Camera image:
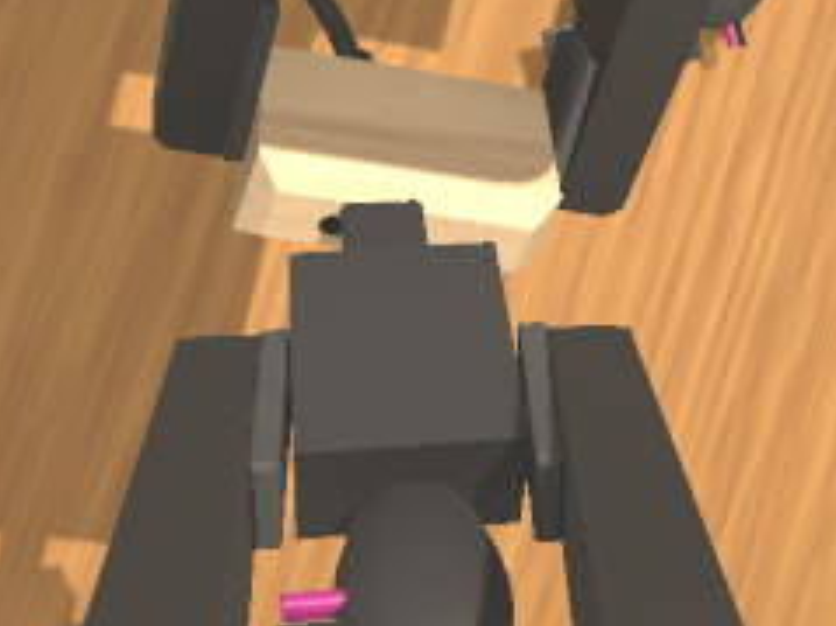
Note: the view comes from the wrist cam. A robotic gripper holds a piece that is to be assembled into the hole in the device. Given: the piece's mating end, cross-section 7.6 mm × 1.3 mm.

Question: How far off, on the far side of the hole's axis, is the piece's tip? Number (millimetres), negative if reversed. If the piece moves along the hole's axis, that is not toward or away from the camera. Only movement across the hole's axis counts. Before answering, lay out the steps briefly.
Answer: Leading end at (381, 206), hole at (365, 230)
Gap along the axis ≈ 0.9 mm
Pushed straight in, it lands at (380, 198)
Its miss has a component of 30.4 px closer to the camera
Scale that way ≈ 7.32 px/mm
Offset = 30.4 / 7.32 = 4.2 mm
Answer: -4.2
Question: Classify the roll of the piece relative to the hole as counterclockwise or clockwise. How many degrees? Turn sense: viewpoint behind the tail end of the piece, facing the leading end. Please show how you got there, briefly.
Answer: Across its leading end, its midline runs from (340, 208) to (421, 204)
Matched to the hole, that would run from (341, 201) to (420, 210)
So it's rolled about 14° counterclockwise
Answer: counterclockwise, 14°
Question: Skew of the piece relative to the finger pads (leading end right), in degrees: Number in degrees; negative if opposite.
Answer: -4
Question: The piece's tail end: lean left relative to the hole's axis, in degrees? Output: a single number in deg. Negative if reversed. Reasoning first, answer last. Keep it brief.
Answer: Leading end at (381, 206)
30 mm back along its center line: (414, 521)
If it were straight, that would be at (397, 519)
The difference has a component of 17.0 px right
At about 13.28 px/mm, that's 17.0 / 13.28 = 1.3 mm
Its tail end leans asin(1.3 / 30) = 2° that way, so its leading end points left
Answer: -2
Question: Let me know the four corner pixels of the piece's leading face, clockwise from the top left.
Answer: (340, 203), (422, 199), (421, 209), (340, 213)
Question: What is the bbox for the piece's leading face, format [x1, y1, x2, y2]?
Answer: [340, 199, 422, 213]
